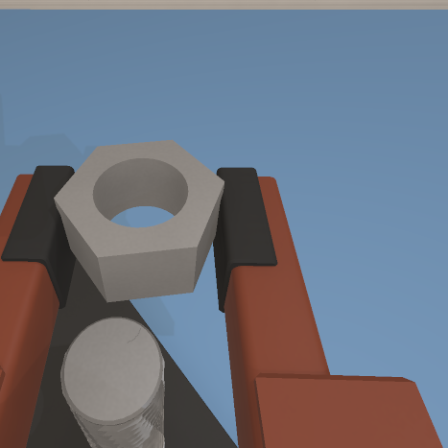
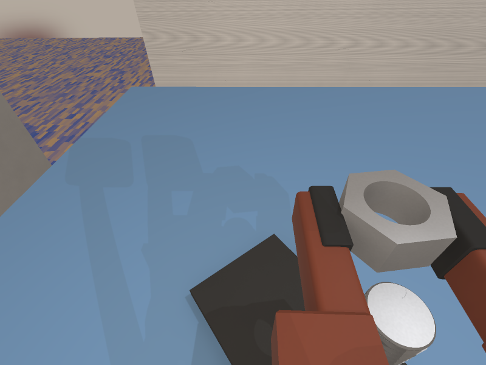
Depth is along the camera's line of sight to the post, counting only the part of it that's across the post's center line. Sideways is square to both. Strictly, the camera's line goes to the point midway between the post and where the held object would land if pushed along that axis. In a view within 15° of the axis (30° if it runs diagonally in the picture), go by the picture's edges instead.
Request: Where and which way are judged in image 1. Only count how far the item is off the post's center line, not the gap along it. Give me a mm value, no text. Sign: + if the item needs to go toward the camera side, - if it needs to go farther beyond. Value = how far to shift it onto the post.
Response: 27.9

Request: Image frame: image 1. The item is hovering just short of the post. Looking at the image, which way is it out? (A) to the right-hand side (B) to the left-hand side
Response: A
